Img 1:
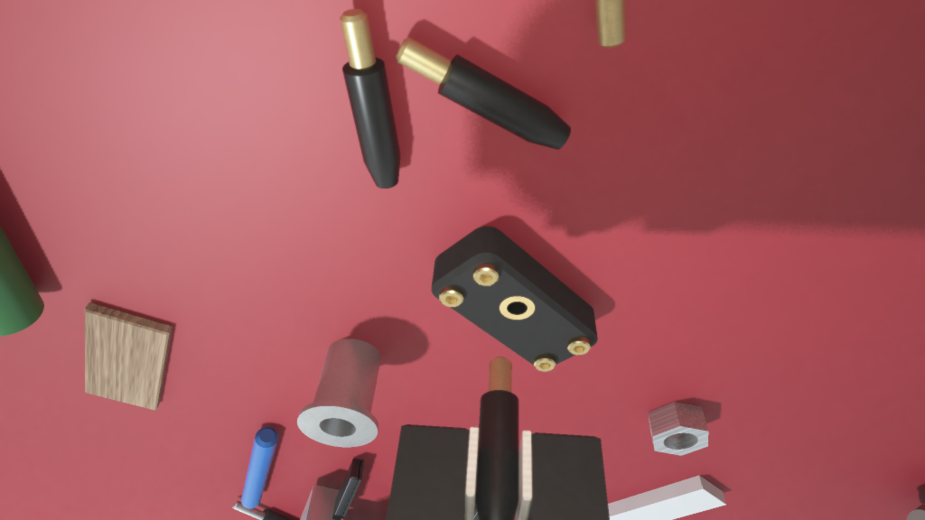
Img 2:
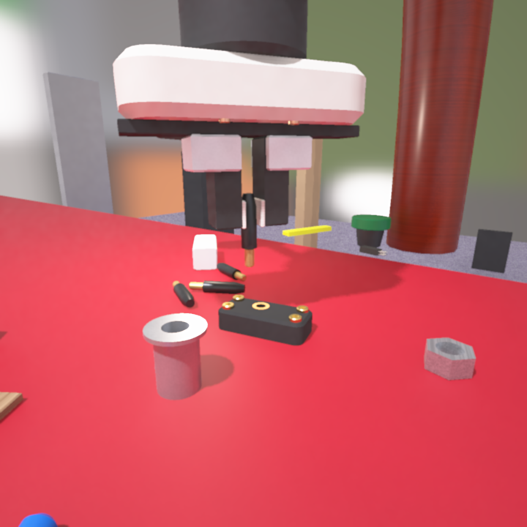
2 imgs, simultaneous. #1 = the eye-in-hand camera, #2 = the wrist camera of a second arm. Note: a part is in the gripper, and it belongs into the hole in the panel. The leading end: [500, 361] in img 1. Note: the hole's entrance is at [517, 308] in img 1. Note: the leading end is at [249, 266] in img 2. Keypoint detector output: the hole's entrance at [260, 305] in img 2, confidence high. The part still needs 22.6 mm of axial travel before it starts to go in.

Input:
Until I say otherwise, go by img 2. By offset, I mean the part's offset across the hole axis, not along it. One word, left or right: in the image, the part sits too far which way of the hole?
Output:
left

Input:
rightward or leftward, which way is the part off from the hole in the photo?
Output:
leftward

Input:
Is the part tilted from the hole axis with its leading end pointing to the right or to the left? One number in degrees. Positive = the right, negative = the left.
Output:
1.0

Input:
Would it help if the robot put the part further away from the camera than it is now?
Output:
No

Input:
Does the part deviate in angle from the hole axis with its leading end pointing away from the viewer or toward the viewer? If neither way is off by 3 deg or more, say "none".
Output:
none

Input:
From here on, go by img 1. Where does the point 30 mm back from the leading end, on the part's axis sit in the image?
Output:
[497, 480]

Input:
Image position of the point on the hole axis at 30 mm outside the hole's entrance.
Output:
[518, 402]

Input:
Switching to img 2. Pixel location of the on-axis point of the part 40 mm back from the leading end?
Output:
[248, 194]

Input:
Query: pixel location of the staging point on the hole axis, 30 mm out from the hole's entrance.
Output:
[261, 255]

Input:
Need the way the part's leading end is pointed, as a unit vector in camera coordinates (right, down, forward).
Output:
[0.01, 0.96, 0.29]

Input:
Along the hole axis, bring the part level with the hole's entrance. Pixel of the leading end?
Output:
[249, 303]

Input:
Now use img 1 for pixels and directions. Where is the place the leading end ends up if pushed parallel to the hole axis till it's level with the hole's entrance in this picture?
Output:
[501, 293]

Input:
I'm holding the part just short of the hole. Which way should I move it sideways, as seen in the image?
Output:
Right.
